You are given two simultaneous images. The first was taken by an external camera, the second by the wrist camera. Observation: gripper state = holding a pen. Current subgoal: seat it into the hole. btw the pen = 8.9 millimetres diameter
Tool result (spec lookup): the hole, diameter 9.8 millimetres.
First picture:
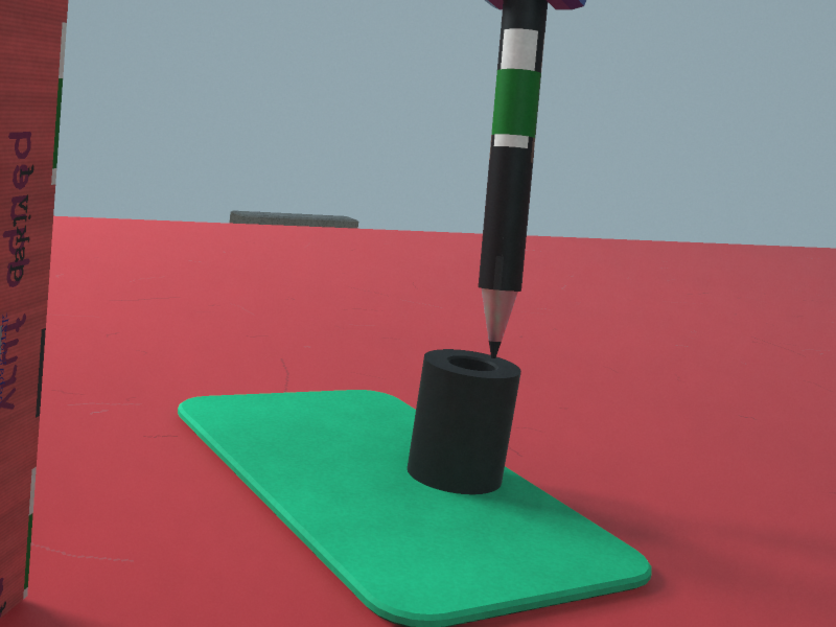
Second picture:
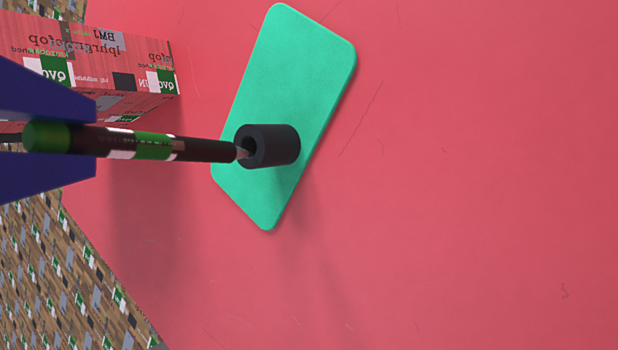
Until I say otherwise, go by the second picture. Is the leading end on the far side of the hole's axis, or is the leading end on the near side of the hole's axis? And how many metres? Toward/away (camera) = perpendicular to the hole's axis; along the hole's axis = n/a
Near side, 0.0032 m
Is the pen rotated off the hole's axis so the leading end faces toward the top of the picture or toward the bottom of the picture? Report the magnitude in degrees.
Down, 6 degrees
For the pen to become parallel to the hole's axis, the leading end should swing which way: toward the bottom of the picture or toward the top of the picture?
Up
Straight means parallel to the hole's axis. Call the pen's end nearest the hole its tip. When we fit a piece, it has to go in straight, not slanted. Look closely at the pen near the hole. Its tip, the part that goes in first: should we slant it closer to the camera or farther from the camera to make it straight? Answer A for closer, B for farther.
A
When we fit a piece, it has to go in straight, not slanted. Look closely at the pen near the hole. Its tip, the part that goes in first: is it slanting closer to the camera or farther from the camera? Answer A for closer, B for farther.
B
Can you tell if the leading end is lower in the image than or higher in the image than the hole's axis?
Lower
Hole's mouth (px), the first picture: (472,363)
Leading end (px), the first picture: (493,358)
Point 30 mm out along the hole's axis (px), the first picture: (496,218)
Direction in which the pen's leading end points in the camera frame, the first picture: [-0.08, 0.99, 0.08]
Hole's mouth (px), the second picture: (248,146)
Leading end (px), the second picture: (252,154)
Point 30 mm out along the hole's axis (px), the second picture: (190,150)
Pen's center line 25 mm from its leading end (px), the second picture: (209,150)
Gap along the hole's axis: 0.0012 m
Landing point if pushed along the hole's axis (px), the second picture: (254,154)
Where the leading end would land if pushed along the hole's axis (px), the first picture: (492,363)
